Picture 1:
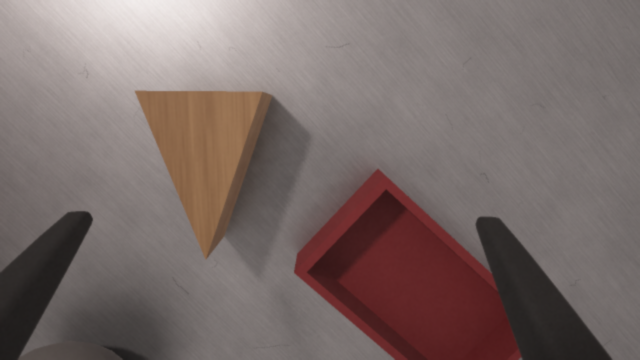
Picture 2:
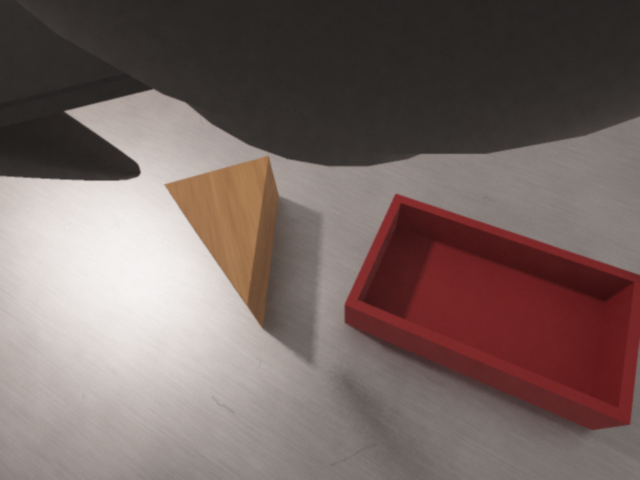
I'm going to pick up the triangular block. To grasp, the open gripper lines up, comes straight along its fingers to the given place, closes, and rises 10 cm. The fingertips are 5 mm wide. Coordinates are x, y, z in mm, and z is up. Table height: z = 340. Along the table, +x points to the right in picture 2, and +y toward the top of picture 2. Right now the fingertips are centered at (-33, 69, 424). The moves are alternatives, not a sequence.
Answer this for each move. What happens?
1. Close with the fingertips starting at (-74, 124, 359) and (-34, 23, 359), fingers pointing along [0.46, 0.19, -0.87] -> It slips out of the fingers as they lift.
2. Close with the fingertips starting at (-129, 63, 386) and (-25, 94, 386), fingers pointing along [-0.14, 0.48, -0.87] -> The fingers miss it, and close on air.
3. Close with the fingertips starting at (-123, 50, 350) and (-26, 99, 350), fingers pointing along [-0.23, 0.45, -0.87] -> It's held firmly, and lifts cleanly.
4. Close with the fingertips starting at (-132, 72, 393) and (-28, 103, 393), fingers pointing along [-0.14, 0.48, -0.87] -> The fingers miss it, and close on air.
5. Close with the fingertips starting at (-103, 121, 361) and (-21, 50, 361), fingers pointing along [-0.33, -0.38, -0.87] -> A finger hits the tray on the way in.
